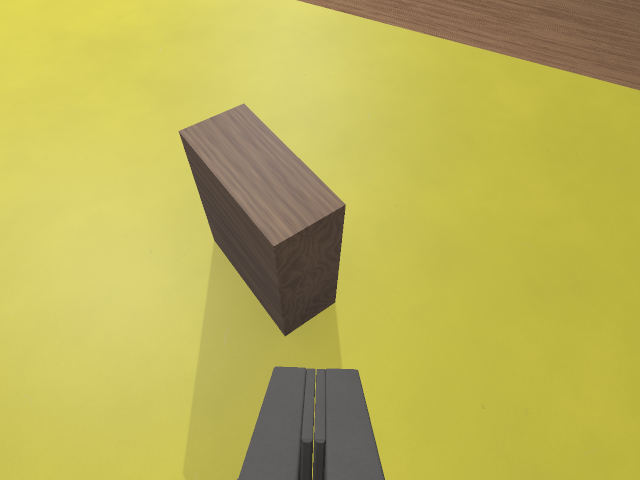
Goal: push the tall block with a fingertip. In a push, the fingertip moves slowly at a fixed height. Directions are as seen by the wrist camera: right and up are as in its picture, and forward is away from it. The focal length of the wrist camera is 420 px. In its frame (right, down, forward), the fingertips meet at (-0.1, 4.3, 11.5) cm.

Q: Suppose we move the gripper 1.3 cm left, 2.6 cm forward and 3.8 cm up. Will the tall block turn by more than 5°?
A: No
